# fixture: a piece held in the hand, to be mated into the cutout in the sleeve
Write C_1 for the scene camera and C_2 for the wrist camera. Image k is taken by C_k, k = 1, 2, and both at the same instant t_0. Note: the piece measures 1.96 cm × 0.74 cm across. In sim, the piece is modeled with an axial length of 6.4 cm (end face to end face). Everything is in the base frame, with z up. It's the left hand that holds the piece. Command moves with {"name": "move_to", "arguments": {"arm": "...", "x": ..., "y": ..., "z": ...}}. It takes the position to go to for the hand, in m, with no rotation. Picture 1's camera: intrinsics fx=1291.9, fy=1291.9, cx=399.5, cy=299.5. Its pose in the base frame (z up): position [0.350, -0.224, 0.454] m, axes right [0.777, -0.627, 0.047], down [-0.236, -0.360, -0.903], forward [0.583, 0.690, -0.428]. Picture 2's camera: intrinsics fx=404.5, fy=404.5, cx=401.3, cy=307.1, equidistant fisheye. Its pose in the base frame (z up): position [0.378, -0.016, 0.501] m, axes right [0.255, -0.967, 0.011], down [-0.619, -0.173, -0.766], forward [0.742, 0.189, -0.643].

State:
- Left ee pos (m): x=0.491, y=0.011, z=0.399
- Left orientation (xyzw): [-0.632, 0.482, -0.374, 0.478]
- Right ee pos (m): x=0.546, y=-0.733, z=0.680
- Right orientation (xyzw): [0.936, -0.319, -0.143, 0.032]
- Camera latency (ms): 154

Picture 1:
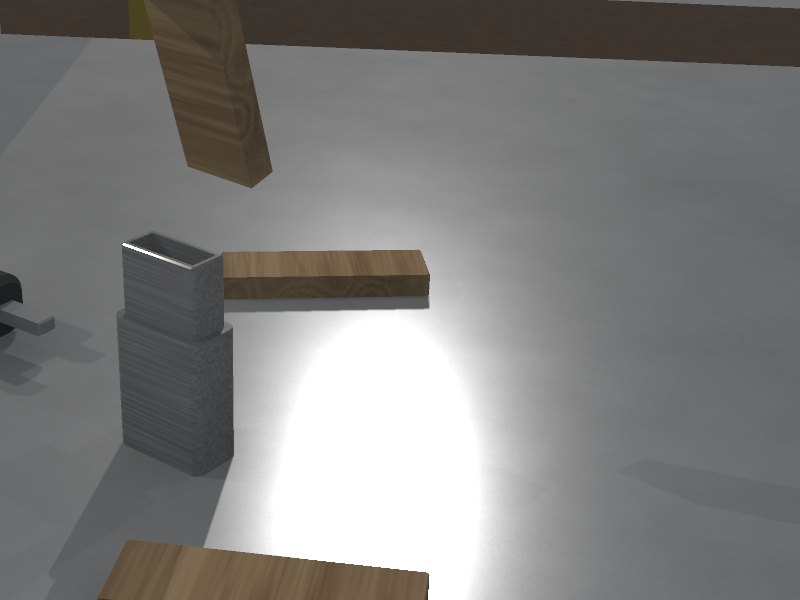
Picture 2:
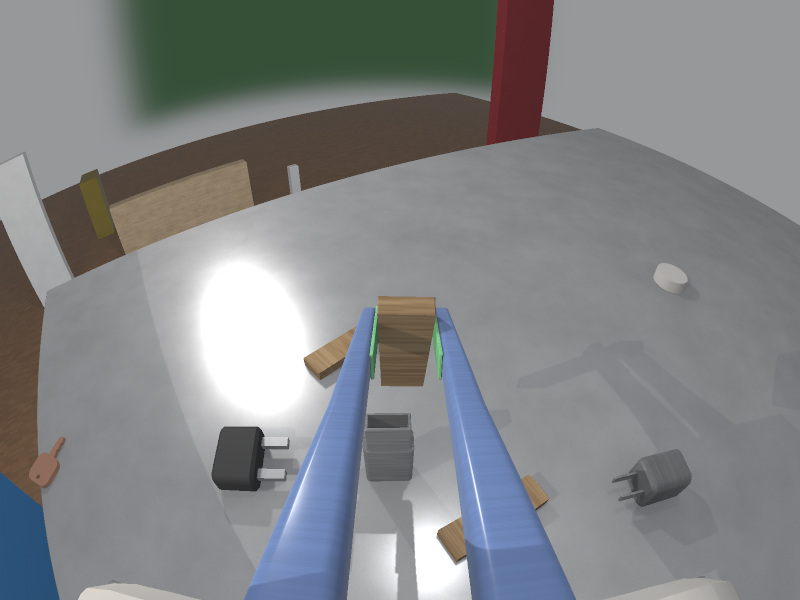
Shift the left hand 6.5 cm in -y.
{"name": "move_to", "arguments": {"arm": "left", "x": 0.491, "y": -0.054, "z": 0.399}}
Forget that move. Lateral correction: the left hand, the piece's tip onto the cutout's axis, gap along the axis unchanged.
{"name": "move_to", "arguments": {"arm": "left", "x": 0.477, "y": 0.014, "z": 0.399}}
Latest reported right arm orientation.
[0.936, -0.319, -0.143, 0.032]
